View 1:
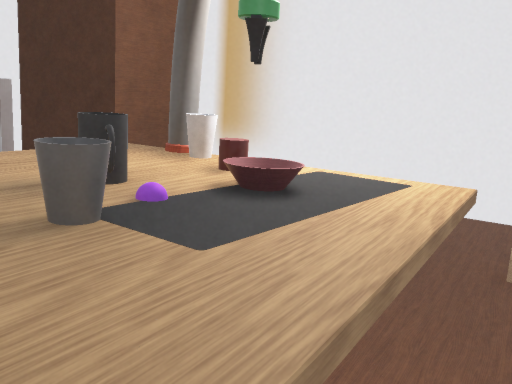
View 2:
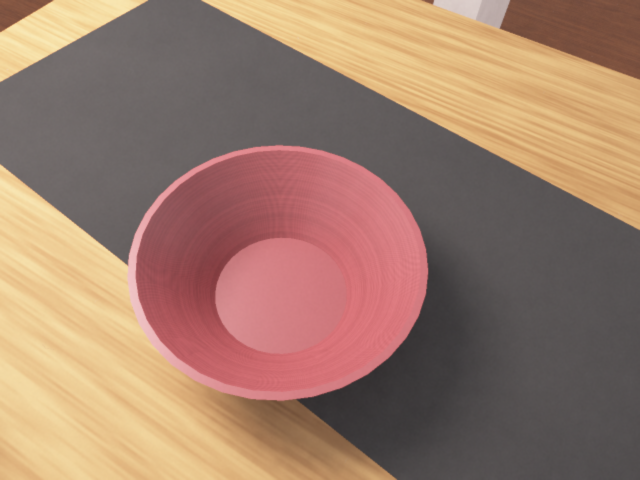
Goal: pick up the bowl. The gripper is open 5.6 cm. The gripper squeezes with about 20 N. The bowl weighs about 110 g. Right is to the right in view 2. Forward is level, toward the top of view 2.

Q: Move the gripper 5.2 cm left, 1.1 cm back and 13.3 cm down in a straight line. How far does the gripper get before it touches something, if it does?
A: All the way
